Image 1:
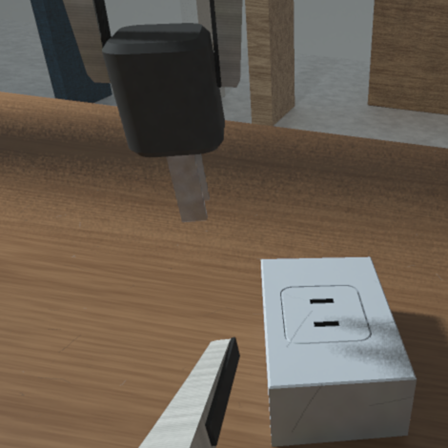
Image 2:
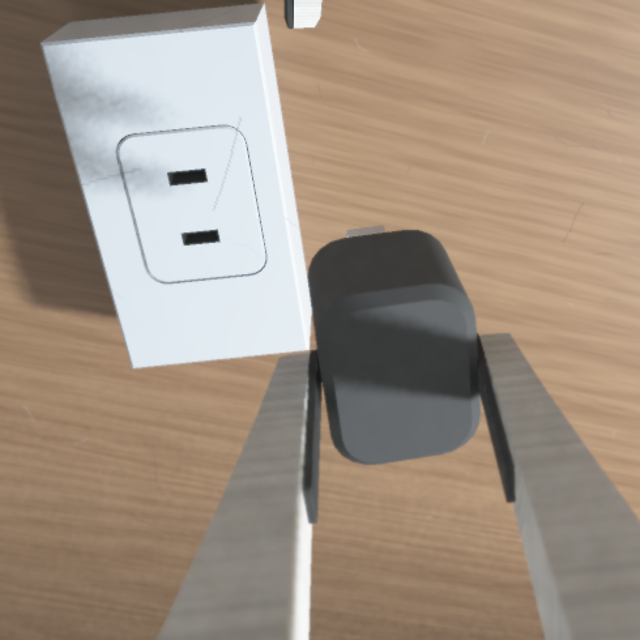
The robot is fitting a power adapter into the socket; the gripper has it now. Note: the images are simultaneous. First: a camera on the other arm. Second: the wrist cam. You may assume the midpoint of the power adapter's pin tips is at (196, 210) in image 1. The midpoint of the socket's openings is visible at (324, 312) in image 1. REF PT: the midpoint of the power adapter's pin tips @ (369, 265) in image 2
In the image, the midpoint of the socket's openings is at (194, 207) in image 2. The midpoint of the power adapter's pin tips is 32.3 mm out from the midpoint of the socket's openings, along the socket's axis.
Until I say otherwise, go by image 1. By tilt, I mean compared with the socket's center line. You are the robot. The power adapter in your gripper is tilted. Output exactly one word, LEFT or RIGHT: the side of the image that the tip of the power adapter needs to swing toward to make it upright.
LEFT
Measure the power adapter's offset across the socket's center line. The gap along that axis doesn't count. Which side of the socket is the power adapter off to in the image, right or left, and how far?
Left, 34.2 mm
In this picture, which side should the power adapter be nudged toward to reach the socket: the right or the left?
It should be nudged toward the right.
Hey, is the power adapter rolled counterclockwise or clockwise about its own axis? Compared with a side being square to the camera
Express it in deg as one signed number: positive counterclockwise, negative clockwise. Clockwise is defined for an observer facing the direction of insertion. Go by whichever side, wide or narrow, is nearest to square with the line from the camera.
-8
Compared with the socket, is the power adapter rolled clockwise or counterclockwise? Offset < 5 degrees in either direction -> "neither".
neither
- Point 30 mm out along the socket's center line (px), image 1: (326, 220)
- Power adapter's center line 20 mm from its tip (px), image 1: (179, 132)
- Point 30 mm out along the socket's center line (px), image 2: (170, 268)
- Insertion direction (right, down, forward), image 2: [-0.07, -0.52, 0.85]
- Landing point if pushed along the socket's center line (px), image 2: (364, 201)
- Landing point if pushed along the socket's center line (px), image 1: (209, 312)
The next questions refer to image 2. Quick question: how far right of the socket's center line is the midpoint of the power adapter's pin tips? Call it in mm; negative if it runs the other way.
33.2
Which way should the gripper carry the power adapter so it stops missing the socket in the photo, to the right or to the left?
It should carry it to the left.
